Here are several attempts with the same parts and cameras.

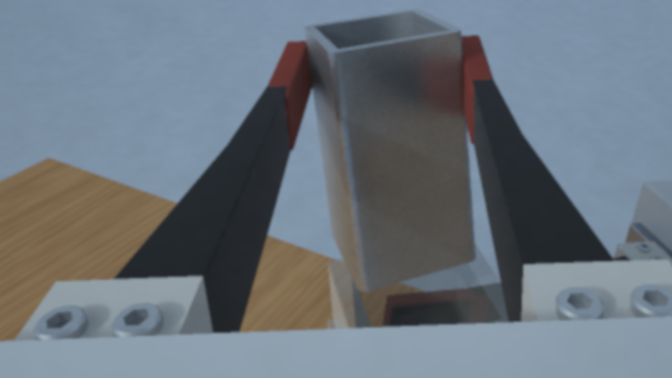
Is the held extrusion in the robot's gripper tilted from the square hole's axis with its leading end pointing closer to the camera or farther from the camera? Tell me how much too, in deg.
5.6° closer
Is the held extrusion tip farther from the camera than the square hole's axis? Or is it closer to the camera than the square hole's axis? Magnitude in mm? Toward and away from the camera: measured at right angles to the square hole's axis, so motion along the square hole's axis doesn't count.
3.2 mm farther
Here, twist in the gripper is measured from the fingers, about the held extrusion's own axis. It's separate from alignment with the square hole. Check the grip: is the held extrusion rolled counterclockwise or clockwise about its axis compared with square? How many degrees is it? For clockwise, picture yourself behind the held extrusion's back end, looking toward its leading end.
18.7° counterclockwise
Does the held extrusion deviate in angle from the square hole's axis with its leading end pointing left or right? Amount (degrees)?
3.1° right
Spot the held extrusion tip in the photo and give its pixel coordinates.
(400, 245)
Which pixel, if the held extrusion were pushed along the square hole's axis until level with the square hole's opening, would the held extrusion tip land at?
(402, 285)

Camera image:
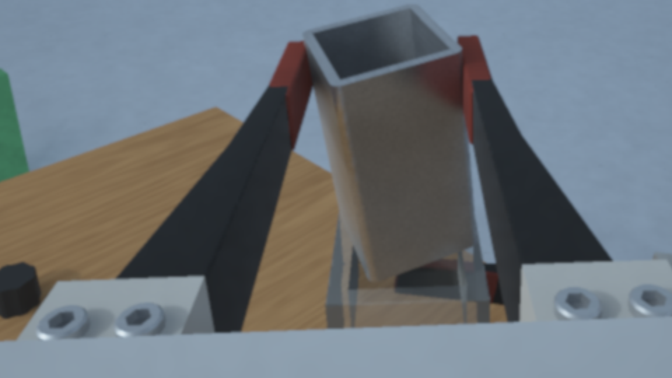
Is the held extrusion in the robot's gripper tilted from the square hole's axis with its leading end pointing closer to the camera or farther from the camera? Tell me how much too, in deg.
7.2° farther
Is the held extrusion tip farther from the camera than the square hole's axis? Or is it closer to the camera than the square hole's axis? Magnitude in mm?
2.6 mm closer
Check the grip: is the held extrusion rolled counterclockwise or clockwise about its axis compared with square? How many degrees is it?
19.8° counterclockwise
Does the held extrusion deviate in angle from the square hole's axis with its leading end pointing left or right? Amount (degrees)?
4.7° right
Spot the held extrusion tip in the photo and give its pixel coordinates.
(405, 226)
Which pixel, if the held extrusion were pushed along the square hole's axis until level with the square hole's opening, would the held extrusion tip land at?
(407, 255)

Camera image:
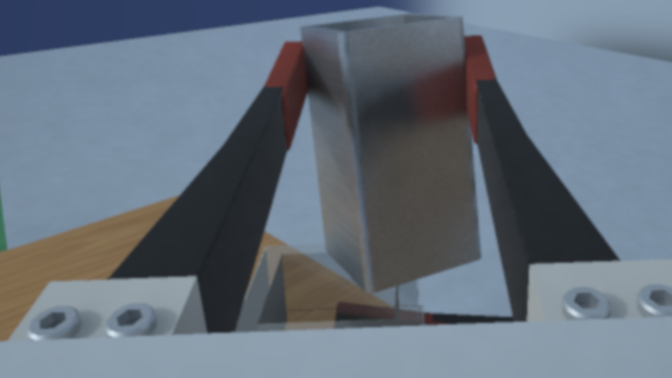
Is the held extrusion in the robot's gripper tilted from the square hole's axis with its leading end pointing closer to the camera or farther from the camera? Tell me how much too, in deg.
5.0° closer
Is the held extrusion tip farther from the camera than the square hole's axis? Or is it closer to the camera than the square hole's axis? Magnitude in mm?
0.2 mm farther
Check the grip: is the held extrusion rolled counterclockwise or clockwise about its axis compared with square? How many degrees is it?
25.5° counterclockwise
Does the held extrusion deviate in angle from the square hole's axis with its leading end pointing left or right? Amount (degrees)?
2.9° right
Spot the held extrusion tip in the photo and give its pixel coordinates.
(400, 252)
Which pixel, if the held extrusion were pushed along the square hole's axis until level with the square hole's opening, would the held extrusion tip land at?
(401, 277)
